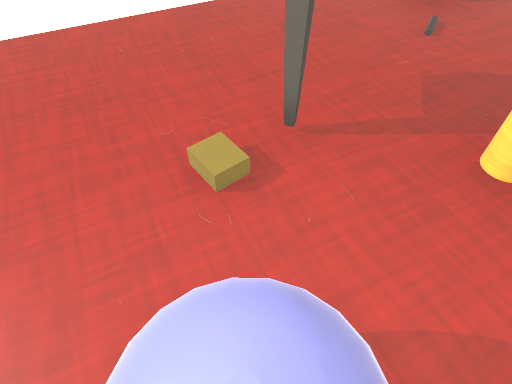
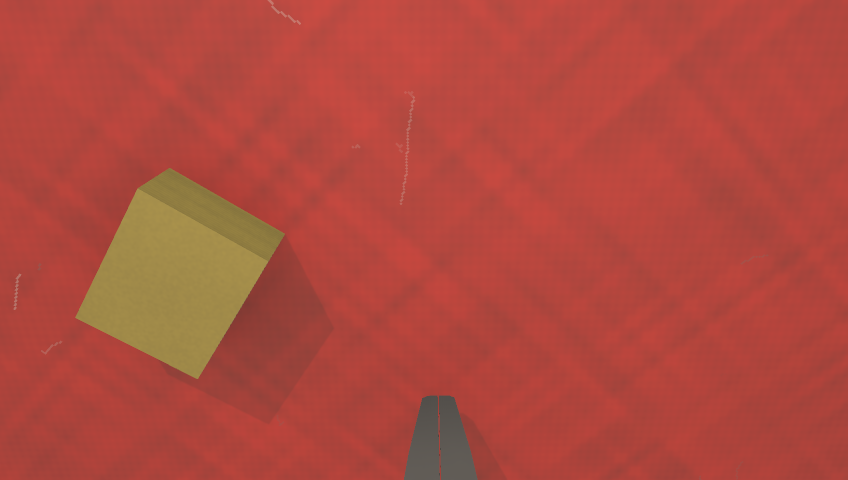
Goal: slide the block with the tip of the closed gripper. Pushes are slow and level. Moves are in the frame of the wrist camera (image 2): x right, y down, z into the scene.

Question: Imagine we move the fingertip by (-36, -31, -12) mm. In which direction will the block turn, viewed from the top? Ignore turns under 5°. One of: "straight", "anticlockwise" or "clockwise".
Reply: anticlockwise

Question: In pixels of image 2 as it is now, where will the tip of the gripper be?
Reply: (228, 245)

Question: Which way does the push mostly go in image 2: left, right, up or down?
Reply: left

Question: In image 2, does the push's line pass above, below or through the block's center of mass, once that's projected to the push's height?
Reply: Above it

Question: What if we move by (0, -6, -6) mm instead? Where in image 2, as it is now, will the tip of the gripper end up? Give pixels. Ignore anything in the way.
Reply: (439, 382)
